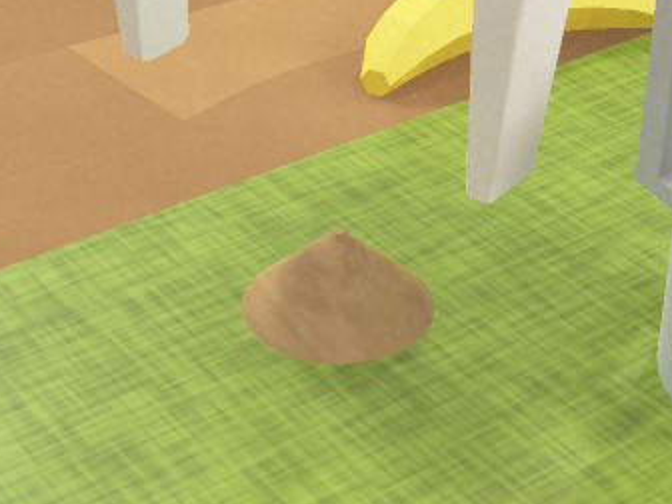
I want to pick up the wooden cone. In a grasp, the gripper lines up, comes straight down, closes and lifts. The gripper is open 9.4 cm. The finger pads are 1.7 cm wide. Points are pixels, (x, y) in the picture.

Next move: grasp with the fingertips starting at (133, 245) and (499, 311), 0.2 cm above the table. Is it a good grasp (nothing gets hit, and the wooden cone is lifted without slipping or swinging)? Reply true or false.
false
